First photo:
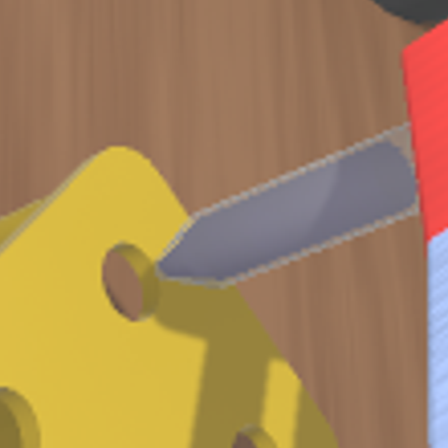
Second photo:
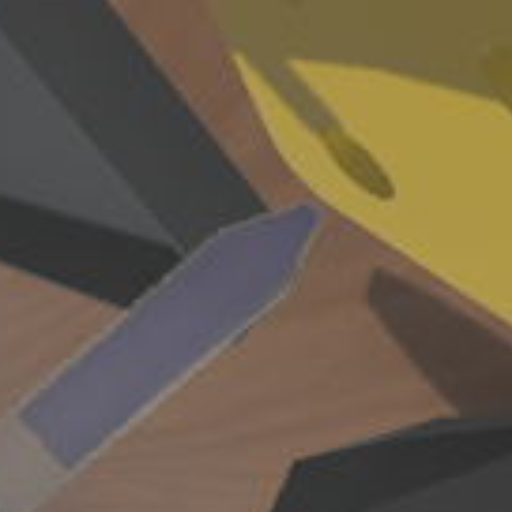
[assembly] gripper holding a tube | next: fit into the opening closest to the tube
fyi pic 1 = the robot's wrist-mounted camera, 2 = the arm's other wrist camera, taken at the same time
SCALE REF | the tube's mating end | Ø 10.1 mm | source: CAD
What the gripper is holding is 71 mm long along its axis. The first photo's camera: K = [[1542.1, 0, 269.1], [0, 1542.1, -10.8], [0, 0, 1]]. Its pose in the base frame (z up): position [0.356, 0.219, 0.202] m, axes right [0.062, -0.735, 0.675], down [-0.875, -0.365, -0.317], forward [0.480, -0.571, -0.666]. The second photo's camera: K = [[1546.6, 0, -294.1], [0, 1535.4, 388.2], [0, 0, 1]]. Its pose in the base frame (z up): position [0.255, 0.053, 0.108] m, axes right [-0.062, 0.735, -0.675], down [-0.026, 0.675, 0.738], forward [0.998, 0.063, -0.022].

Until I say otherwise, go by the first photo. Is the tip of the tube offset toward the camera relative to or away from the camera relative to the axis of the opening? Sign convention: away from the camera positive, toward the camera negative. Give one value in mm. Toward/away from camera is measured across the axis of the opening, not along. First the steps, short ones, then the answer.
The first photo: tip at [160, 269], opening at [131, 281]
The second photo: tip at [316, 207], opening at [356, 163]
Let g be the gap along the axis, d the offset away from the first photo's camera, and s the offset downward in the first photo
s ≈ -0.1 mm
In the first photo it looks 4.2 mm out along the axis: 0.74 g + 0.67 d = 4.2
In the second photo it looks 0.8 mm across the axis (down is positive): -0.95 d - 0.32 s = 0.8
Solving: g = 6.4 mm, d = -0.8 mm
Answer: -0.8

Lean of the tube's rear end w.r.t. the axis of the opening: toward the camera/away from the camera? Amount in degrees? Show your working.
Tip at [160, 269]
30 mm back along its center line: [333, 199]
If it were straight, that would be at [333, 199]
The difference has a component of 0.0 px toward the camera
At about 4.59 px/mm, that's 0.0 / 4.59 = 0.0 mm
Its rear end leans asin(0.0 / 30) = 0° that way
Answer: 0°

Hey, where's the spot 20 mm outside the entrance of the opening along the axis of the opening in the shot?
[239, 238]

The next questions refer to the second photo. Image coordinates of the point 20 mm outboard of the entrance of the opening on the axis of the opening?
[215, 284]

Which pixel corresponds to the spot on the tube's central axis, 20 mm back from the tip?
[176, 327]

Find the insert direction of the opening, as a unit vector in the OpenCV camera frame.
[0.74, -0.66, -0.09]

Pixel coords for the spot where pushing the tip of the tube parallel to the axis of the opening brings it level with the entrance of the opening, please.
[362, 168]

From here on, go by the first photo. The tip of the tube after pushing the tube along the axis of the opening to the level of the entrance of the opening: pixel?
[127, 283]
